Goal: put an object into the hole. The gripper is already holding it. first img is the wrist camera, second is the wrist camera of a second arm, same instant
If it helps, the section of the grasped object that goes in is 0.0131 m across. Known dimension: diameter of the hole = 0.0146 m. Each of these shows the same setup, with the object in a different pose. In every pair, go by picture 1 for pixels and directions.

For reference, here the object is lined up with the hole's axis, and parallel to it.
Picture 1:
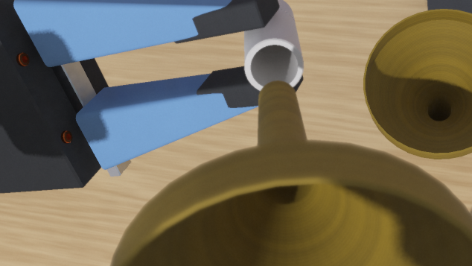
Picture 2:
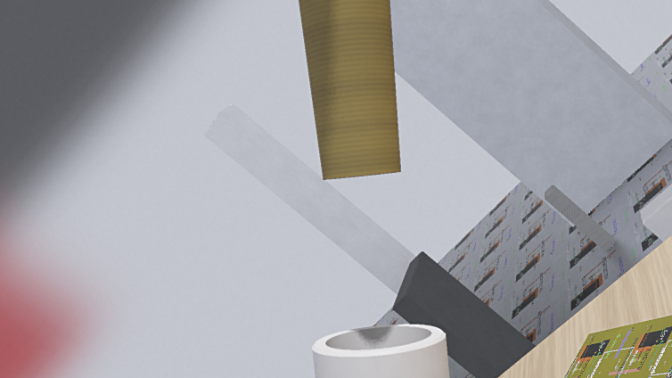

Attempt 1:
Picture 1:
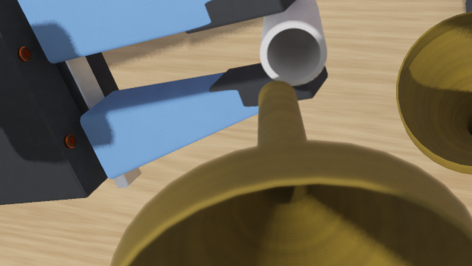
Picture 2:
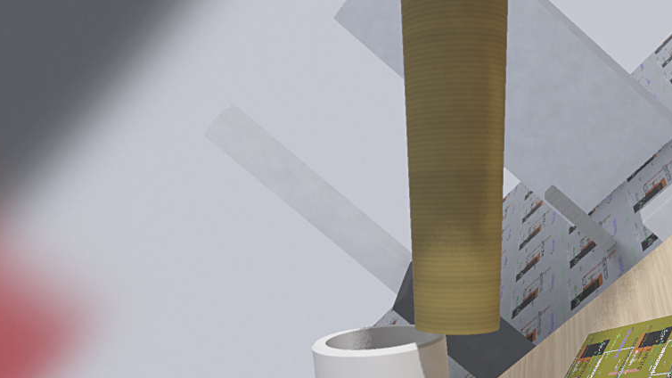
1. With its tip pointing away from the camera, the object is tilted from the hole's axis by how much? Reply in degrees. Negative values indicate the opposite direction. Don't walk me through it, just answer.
-4.1
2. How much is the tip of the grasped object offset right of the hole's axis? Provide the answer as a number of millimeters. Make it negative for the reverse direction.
-4.5
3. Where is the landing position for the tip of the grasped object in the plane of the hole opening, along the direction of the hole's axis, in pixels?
x=277, y=95
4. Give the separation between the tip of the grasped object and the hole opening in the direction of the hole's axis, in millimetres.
1.8 mm

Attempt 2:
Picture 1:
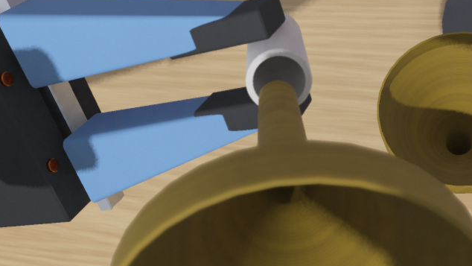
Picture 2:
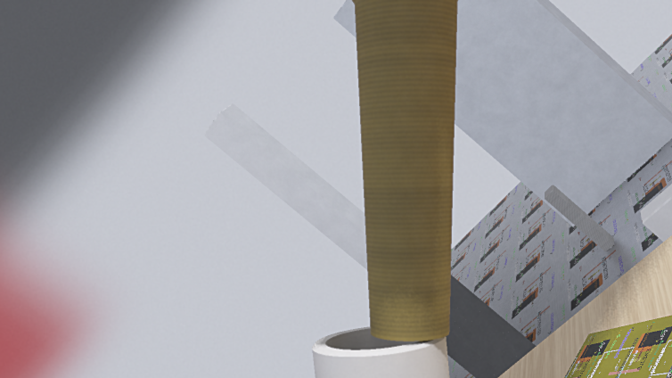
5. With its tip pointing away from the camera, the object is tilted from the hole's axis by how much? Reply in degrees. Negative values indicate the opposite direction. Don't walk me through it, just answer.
-4.8
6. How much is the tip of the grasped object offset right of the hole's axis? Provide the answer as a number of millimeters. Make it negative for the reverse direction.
-0.9
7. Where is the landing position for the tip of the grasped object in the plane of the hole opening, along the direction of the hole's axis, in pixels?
x=277, y=97
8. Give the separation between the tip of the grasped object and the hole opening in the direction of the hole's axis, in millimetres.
0.6 mm

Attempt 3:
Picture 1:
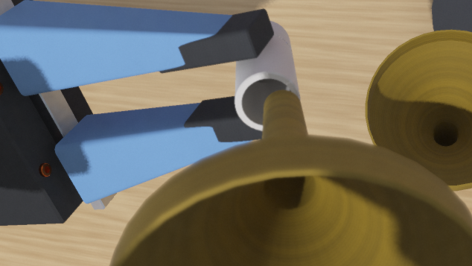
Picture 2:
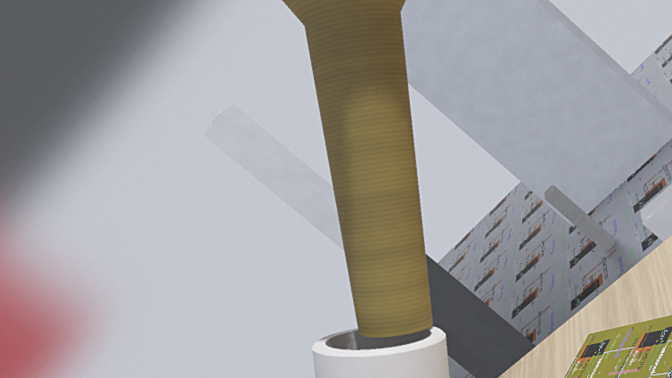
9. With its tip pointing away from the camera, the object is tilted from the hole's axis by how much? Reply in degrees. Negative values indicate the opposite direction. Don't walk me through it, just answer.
+2.2
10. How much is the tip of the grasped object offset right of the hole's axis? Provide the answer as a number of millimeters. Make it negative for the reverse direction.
+4.0
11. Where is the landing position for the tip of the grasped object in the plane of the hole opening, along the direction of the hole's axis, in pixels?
x=282, y=106
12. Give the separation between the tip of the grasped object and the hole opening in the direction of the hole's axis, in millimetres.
0.4 mm
